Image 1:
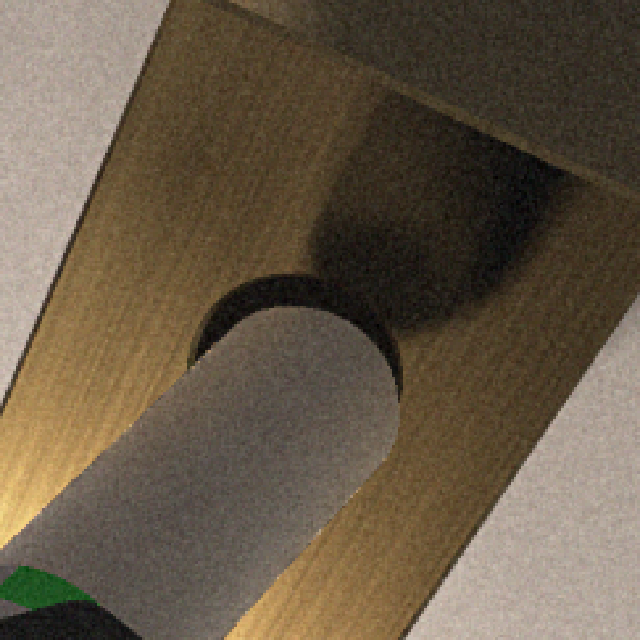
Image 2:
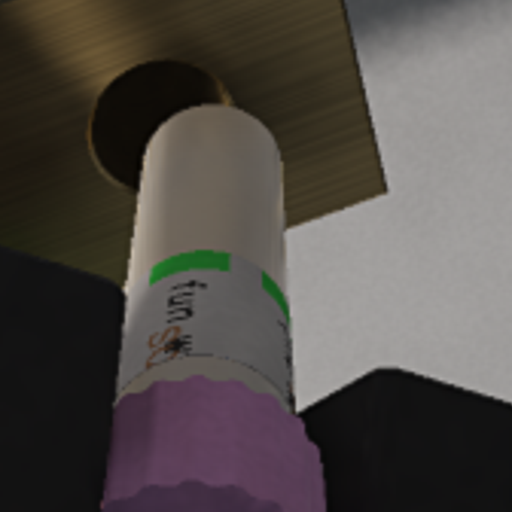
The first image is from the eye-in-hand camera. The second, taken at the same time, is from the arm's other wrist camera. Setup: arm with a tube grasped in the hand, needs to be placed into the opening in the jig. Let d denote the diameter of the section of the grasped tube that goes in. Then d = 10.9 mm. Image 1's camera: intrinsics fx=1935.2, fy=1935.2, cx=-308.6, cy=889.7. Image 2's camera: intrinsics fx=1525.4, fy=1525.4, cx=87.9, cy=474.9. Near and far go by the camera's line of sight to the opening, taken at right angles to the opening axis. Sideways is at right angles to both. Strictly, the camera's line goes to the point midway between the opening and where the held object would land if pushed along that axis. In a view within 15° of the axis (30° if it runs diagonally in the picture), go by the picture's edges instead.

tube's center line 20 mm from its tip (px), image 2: [207, 280]
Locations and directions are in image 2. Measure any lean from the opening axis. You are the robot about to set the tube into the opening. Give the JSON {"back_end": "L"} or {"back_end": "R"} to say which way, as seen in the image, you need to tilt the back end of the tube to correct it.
{"back_end": "R"}
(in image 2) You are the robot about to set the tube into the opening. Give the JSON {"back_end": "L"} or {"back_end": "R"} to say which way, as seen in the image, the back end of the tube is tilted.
{"back_end": "L"}
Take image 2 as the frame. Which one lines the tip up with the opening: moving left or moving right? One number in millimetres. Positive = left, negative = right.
2.7
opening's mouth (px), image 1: [291, 377]
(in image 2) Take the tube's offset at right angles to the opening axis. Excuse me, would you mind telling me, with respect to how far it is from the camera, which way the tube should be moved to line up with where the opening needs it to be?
Nearer the camera
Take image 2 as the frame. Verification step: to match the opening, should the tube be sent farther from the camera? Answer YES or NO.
NO
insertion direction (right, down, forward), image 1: [0.47, -0.59, 0.66]
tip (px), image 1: [310, 391]
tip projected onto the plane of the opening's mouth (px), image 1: [337, 348]
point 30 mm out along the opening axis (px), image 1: [121, 639]
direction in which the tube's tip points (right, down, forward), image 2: [0.08, -0.56, 0.83]
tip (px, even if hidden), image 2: [212, 166]
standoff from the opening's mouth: 5.8 mm
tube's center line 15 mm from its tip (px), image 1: [170, 535]
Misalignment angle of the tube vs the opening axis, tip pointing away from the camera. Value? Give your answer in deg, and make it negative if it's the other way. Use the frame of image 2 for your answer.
9
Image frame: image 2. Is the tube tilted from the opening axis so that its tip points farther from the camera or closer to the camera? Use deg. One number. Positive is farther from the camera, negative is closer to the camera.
9
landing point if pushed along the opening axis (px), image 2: [198, 133]
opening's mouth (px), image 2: [161, 130]
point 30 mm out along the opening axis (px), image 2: [238, 331]
